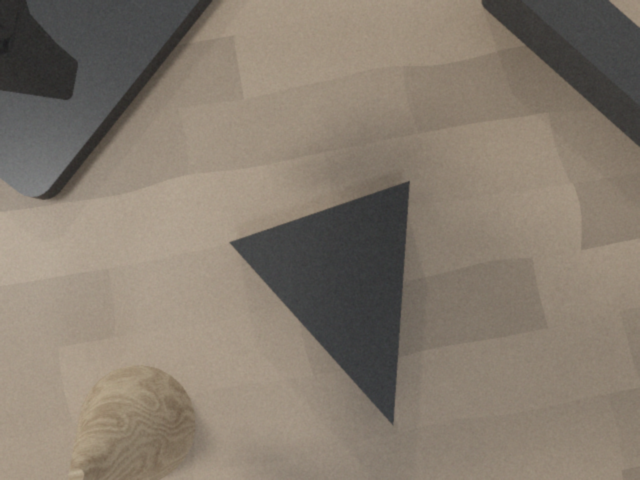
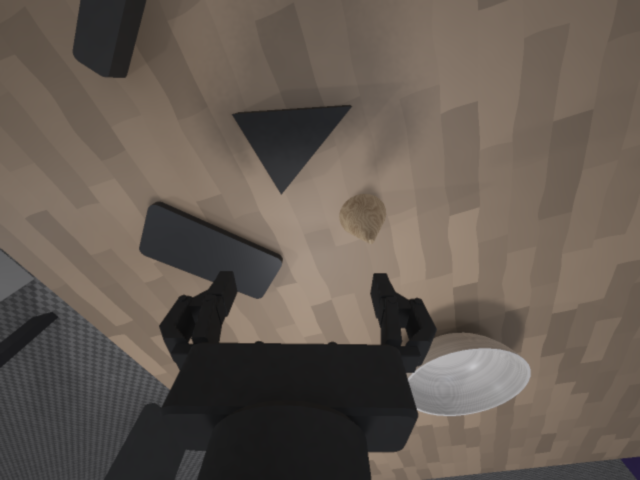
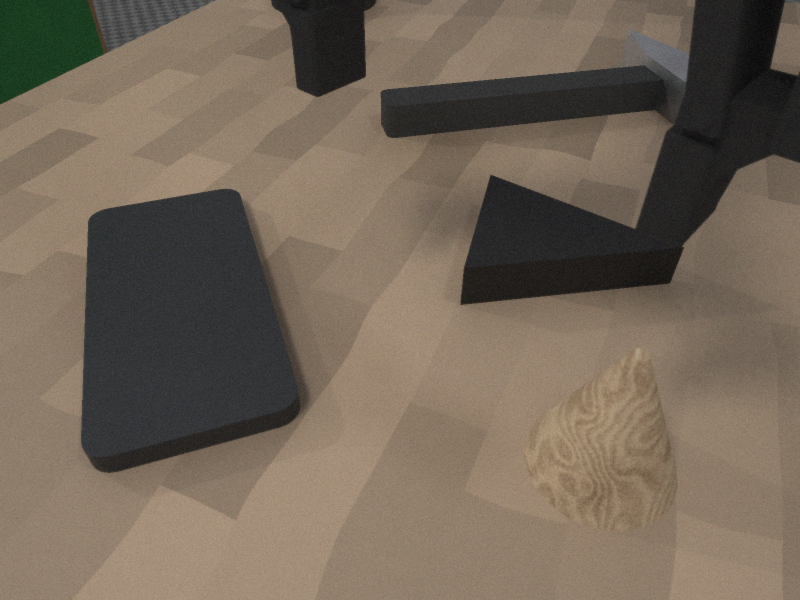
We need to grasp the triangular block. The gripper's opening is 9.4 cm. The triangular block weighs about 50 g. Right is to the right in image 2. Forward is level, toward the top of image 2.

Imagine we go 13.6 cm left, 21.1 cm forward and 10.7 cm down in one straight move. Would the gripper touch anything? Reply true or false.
true
